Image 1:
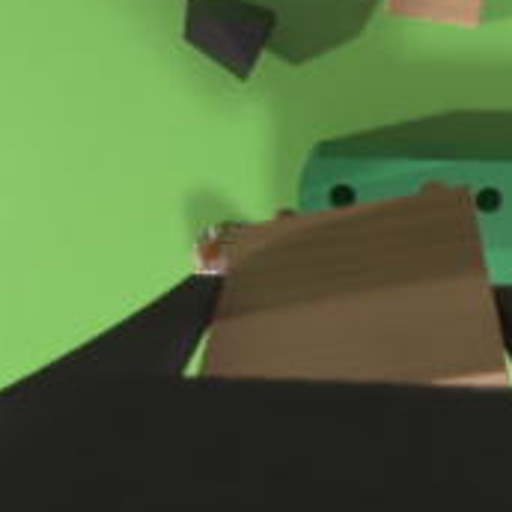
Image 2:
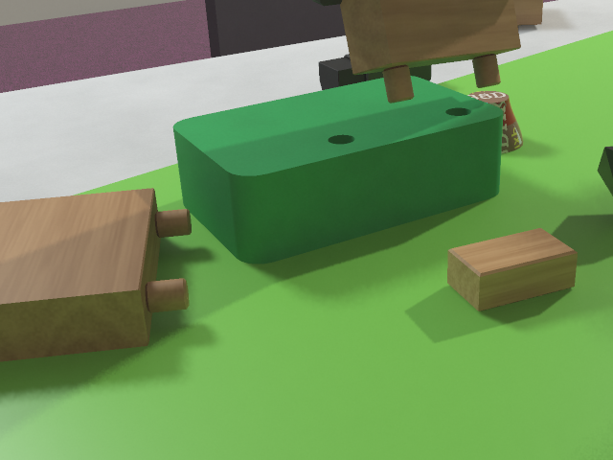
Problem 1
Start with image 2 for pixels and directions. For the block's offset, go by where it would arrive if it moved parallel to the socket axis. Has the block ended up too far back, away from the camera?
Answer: Yes
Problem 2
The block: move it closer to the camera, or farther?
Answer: Closer
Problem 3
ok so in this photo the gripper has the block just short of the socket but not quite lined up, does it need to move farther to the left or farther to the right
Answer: farther to the left
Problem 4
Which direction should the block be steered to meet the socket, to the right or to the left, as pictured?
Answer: It should be steered to the left.
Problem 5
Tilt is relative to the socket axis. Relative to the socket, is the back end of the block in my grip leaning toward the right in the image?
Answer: No
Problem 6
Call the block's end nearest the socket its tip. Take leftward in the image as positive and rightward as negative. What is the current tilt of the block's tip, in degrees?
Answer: -10°
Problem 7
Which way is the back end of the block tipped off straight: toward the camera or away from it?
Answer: The back end is tipped away from the camera.
